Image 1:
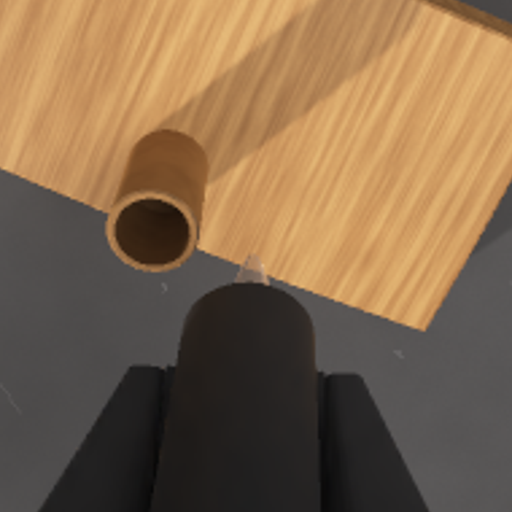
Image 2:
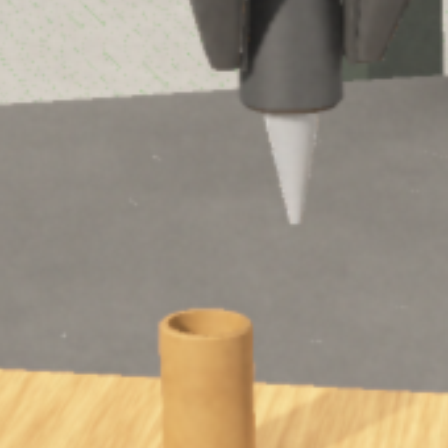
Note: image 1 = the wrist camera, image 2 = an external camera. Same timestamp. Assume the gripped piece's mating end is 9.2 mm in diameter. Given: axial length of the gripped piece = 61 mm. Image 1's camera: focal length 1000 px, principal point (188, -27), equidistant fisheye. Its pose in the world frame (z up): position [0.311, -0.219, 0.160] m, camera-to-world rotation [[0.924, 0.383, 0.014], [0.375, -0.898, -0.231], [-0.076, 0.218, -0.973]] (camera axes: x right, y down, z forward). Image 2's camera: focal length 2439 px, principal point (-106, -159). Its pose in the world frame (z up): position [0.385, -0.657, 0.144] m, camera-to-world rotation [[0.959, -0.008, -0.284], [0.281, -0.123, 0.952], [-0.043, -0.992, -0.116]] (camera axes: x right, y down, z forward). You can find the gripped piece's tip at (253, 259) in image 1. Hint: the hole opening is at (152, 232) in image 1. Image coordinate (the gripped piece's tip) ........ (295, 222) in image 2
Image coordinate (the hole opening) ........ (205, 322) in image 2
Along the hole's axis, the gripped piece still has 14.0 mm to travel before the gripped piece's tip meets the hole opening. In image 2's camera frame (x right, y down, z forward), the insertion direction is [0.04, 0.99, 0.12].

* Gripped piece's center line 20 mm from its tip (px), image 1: (248, 338)
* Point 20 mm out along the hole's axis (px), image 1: (136, 299)
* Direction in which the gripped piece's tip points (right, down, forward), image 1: [0.09, -0.22, 0.97]
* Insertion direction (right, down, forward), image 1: [0.08, -0.22, 0.97]
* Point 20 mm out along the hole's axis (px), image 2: (202, 197)
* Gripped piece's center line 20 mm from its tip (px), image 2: (291, 97)
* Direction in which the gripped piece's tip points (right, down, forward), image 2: [0.05, 0.99, 0.12]
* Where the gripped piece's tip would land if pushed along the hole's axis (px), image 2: (297, 308)
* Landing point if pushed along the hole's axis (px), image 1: (254, 215)
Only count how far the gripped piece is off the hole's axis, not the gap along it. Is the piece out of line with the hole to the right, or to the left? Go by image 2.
right
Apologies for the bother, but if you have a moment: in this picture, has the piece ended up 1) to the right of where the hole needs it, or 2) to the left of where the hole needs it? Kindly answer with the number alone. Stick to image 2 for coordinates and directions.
1
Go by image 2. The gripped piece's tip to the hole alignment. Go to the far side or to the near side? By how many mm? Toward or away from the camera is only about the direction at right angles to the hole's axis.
7 mm to the near side
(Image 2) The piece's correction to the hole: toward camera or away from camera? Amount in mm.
Toward camera, 7 mm.
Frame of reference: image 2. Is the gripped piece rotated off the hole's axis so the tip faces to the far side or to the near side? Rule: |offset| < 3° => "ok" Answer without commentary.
ok
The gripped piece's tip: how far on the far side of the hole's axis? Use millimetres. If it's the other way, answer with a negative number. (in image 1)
-5
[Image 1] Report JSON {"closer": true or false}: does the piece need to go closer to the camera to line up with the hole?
{"closer": false}
